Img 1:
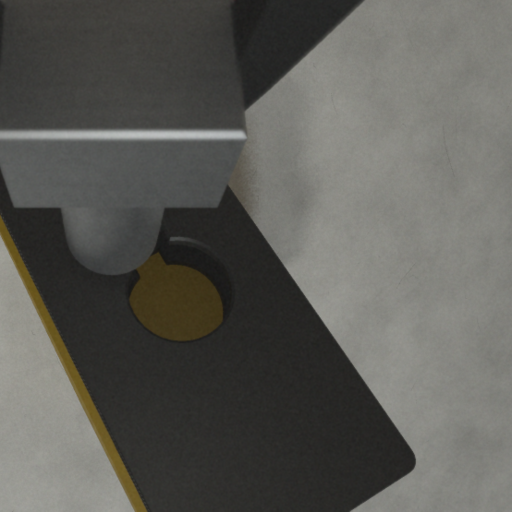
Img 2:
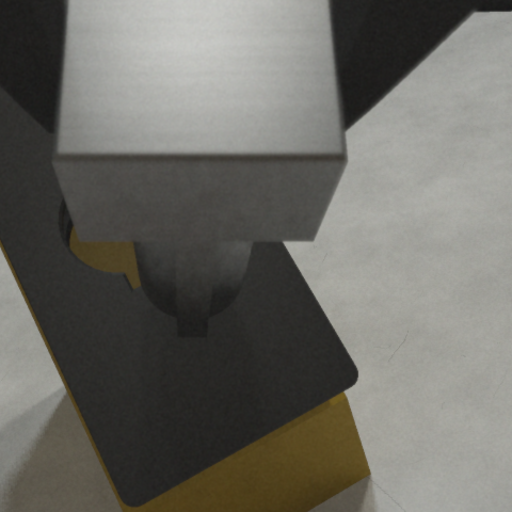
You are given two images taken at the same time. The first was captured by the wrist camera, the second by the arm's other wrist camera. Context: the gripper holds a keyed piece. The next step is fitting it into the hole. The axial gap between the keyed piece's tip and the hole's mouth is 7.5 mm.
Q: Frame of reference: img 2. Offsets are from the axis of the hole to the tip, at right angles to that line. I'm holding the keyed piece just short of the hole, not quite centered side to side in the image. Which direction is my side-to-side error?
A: Rightward.
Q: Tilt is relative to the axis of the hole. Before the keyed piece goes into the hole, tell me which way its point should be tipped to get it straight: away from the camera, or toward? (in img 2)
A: Away
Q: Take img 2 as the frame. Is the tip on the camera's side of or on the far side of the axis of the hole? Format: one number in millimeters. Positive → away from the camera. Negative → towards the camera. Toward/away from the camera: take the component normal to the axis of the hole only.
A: -20
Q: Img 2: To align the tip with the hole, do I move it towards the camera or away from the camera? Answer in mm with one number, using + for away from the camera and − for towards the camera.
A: 20
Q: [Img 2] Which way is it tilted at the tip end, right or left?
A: right
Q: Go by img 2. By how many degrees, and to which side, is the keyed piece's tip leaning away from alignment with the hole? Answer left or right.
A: 2 degrees, right
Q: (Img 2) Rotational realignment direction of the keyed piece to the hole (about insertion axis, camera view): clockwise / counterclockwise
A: counterclockwise
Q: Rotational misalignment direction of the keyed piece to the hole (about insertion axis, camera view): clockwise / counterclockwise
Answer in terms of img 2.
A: clockwise
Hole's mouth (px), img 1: (179, 287)
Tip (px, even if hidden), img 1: (111, 230)
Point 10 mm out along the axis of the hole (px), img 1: (181, 279)
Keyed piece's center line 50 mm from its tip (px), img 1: (113, 177)
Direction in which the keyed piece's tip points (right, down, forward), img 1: [0.00, 0.42, 0.91]
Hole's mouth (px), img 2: (117, 217)
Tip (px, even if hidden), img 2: (191, 268)
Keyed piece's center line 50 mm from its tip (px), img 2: (193, 207)
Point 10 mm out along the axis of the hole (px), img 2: (116, 207)
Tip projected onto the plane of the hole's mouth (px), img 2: (190, 274)
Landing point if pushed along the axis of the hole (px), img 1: (112, 238)
